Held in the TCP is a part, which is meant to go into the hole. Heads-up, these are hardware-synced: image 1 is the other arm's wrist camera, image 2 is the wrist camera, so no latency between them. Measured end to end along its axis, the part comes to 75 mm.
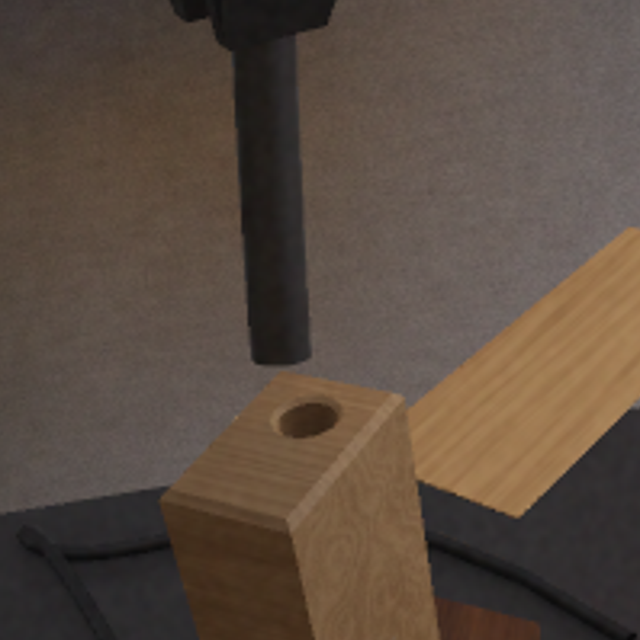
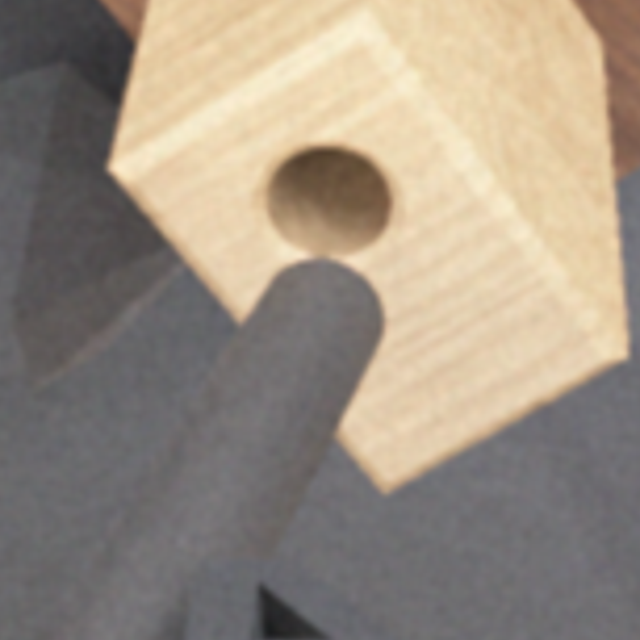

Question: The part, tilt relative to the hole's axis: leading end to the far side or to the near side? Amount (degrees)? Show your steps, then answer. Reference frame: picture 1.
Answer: If it were straight, the part would be seen about 58° from end-on
It's seen about 70° from end-on
Its back end leans 70 - 58 = 12° to the far side, so its leading end points to the near side
Answer: Near side, 12°
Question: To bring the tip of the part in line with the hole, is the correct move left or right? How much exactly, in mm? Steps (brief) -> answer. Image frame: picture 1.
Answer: Leading end at [281, 356], hole at [306, 416]
Gap along the axis ≈ 11.8 mm
Pushed straight in, it lands at [293, 421]
Its miss has a component of 13.5 px left
Scale that way ≈ 6.63 px/mm
Offset = 13.5 / 6.63 = 2.0 mm
Answer: Right, 2.0 mm
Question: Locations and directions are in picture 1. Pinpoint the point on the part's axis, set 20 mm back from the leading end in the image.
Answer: [272, 223]
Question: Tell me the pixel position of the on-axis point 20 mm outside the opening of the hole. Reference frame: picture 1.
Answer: [285, 302]
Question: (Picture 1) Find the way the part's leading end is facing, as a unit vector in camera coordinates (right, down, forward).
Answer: [-0.01, 0.92, 0.40]
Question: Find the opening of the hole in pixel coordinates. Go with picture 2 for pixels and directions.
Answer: [328, 208]
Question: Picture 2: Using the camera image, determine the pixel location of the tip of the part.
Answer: [322, 317]
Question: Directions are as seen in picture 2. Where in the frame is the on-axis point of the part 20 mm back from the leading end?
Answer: [257, 430]
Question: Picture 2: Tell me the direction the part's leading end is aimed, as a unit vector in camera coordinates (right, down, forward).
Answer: [0.11, -0.40, 0.91]
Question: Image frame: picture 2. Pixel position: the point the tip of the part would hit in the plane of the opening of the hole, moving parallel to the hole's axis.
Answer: [330, 234]
